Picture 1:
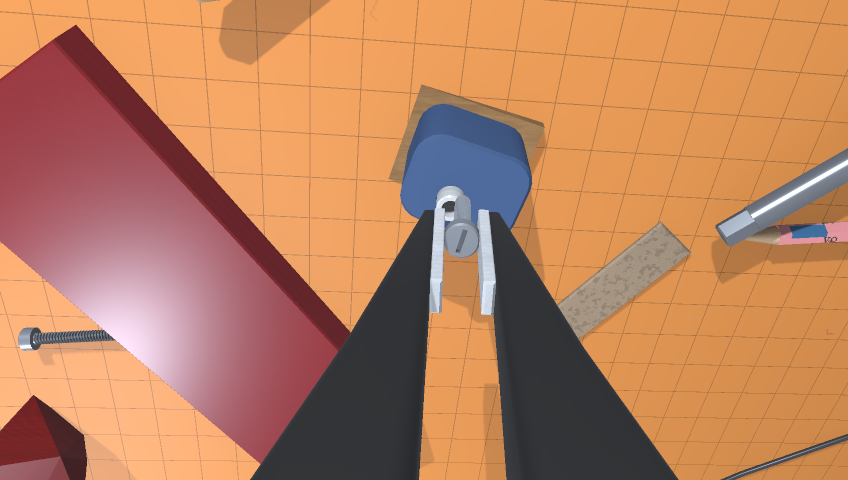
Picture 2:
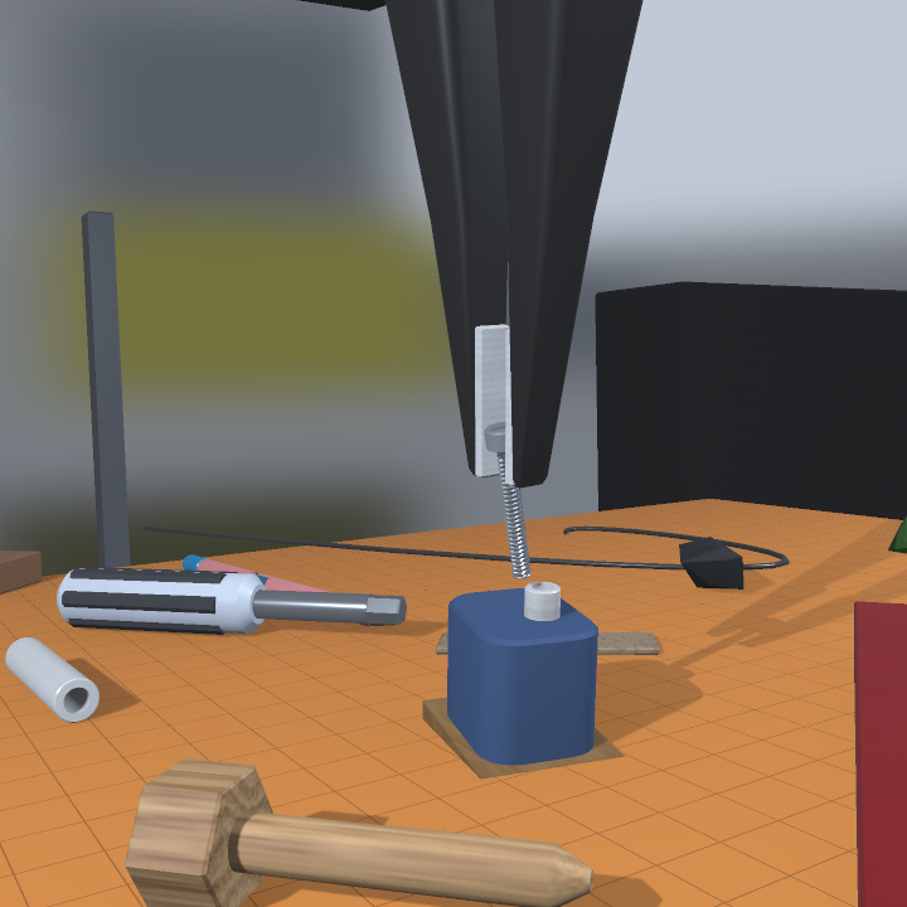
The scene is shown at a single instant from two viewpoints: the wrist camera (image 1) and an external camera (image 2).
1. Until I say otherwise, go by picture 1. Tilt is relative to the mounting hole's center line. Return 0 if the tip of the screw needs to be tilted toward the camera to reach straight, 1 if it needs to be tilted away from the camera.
0
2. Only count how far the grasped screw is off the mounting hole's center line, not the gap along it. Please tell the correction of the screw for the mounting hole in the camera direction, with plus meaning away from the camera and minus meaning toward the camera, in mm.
+3.1 mm
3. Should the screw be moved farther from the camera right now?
Yes
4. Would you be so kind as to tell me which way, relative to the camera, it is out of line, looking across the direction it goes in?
Toward the camera
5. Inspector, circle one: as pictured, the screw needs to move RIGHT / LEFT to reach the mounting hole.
Left
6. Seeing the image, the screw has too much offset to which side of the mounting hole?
The right
